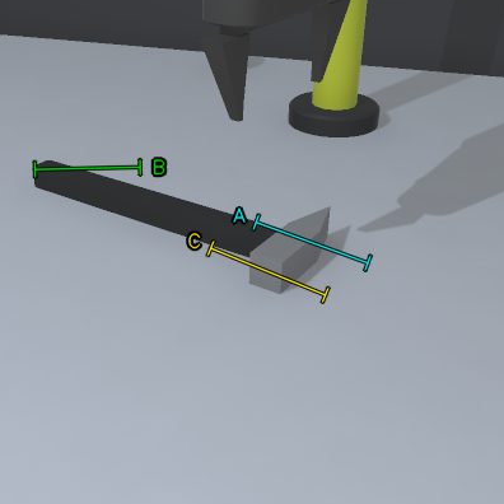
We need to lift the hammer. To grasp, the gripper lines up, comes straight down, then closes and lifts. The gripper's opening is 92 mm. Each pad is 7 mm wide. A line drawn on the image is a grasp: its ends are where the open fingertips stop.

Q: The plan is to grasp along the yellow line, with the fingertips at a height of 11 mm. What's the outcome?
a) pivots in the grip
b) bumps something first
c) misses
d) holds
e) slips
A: d
